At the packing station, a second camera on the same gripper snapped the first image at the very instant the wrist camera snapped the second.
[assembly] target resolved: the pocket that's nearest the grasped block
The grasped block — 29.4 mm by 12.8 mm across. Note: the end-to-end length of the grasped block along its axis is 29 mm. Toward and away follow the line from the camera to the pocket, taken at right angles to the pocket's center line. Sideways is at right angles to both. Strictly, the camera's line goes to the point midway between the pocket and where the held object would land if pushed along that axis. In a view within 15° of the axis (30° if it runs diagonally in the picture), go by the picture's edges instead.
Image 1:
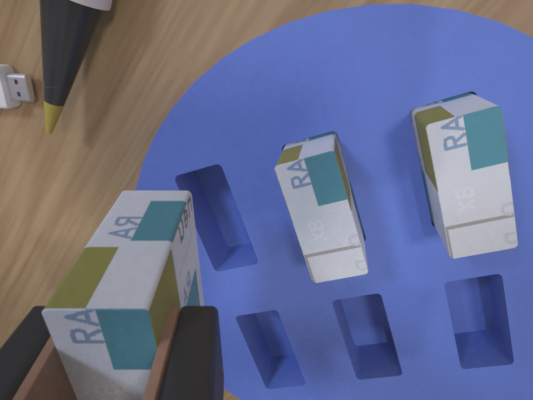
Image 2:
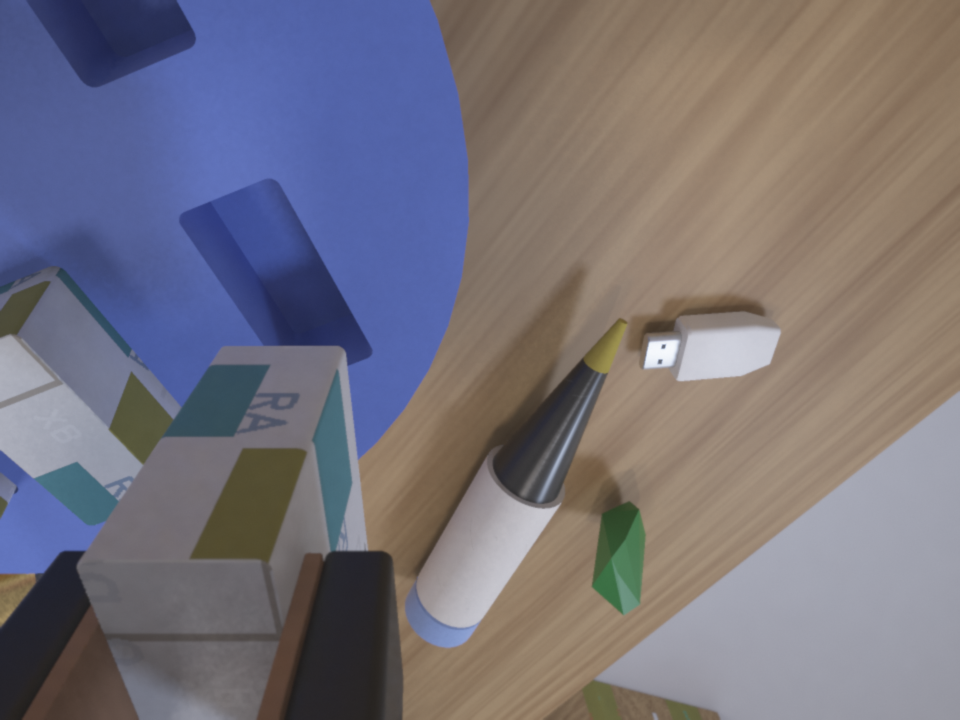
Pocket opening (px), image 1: (217, 221)
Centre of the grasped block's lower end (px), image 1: (166, 254)
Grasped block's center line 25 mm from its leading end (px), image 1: (127, 363)
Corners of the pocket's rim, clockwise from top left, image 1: (173, 176), (220, 163), (259, 263), (215, 272)
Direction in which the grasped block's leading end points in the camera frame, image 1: [0.00, -0.50, 0.86]
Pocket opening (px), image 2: (284, 292)
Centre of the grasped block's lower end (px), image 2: (300, 460)
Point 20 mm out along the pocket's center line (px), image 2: (274, 381)
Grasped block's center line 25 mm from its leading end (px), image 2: (230, 657)
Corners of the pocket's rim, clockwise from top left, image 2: (174, 215), (274, 175), (375, 355), (292, 387)
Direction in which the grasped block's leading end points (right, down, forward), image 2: [0.00, -0.50, 0.86]
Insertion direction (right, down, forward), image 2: [-0.17, -0.59, 0.79]
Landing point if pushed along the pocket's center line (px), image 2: (307, 326)
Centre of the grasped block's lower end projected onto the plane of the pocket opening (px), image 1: (208, 200)
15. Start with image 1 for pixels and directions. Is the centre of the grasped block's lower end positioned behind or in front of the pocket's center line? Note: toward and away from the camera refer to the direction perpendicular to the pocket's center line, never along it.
In front
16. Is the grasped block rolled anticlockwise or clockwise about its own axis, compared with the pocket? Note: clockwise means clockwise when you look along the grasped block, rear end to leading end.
Clockwise
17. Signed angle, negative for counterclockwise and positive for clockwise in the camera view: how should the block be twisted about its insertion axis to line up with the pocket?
-19°
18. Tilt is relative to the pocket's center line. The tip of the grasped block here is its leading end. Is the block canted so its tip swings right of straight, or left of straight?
Left
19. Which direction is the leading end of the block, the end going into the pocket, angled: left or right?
left
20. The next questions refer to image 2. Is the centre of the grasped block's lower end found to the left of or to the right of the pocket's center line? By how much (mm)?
Right, 3 mm
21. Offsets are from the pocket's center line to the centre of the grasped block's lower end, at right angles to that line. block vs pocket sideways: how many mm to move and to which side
3 mm, left
